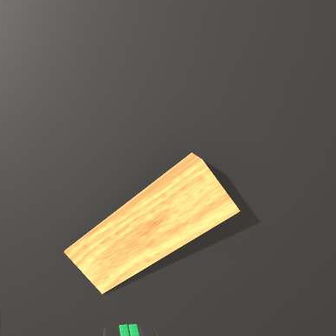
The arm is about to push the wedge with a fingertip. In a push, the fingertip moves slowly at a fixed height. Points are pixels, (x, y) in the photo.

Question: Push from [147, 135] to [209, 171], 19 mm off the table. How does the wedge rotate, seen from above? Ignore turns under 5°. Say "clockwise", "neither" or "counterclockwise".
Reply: clockwise
